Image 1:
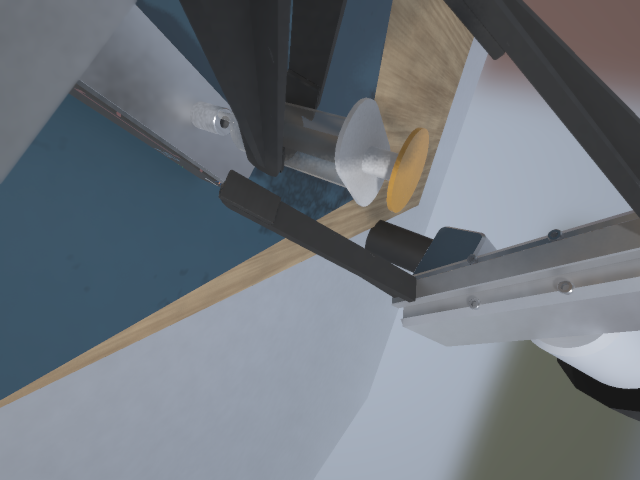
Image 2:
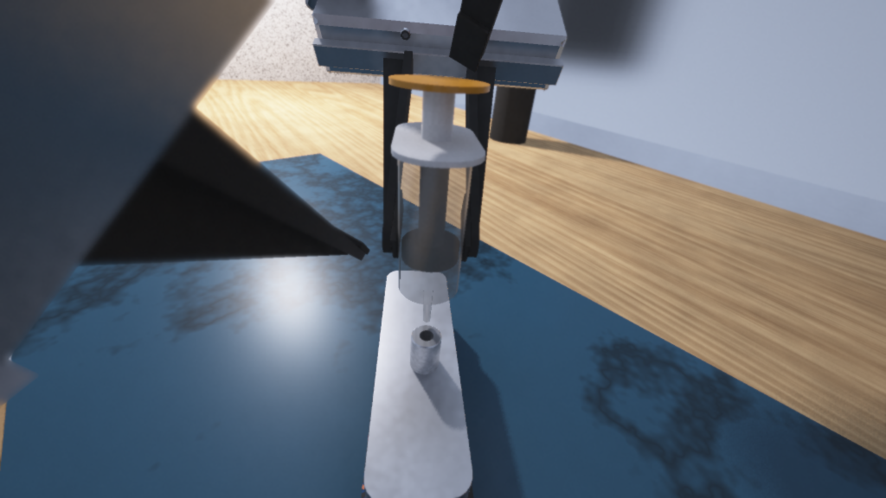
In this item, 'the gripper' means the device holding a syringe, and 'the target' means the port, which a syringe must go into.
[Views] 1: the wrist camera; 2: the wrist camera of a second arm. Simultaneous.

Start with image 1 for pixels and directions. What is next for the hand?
Shift the syringe 2.5 mm toward the bottom of the picture and 5.6 mm away from the viewer. Then guide it straight in.
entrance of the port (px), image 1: [224, 122]
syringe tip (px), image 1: [220, 114]
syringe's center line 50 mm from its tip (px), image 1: [315, 143]
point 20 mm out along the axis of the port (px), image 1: [258, 132]
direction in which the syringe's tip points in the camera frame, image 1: [-0.82, -0.37, 0.43]
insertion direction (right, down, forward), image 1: [-0.83, -0.36, 0.43]
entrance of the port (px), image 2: [426, 335]
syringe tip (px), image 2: [426, 319]
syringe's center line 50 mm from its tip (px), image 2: [432, 206]
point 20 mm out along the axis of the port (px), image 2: [429, 296]
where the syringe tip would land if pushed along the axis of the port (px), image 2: [426, 324]
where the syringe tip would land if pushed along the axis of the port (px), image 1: [216, 113]
